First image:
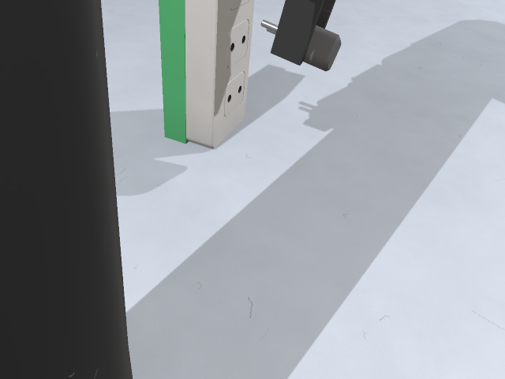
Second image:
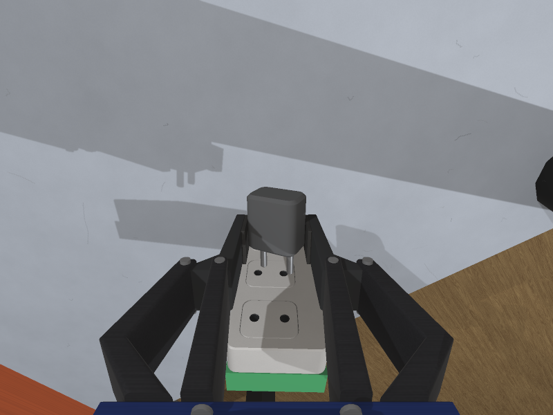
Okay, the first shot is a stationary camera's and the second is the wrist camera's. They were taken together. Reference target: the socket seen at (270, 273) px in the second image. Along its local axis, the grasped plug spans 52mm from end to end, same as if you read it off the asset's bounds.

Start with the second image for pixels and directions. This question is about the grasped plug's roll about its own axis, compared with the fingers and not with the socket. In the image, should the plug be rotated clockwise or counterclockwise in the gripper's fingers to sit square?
counterclockwise
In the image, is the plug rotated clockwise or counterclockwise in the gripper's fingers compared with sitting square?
clockwise
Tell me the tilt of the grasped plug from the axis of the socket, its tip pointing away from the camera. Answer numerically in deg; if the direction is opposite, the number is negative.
-10
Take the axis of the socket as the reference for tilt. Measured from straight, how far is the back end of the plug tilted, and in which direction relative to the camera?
10°, away from the camera
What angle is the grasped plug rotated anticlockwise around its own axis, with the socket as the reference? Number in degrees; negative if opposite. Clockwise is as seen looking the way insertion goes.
-26
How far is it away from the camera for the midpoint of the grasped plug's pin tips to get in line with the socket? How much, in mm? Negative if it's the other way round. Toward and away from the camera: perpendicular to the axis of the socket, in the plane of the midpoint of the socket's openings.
18.2
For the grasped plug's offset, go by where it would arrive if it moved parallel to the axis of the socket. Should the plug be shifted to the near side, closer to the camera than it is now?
No
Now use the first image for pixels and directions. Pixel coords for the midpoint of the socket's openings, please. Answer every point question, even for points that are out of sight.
x=238, y=43
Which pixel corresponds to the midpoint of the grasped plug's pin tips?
x=264, y=25
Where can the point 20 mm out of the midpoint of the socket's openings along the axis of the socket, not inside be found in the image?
x=263, y=49
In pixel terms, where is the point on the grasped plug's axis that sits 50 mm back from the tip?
x=331, y=53
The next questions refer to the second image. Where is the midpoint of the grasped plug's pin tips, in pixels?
x=276, y=269
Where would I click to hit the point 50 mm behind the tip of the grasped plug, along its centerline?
x=276, y=196
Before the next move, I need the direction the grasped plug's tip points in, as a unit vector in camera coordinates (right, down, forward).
[0.00, 0.94, 0.35]
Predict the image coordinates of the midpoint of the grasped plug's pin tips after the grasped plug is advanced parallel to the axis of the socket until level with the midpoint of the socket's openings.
x=275, y=291
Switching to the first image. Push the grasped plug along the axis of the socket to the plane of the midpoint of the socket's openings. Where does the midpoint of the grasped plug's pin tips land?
x=237, y=19
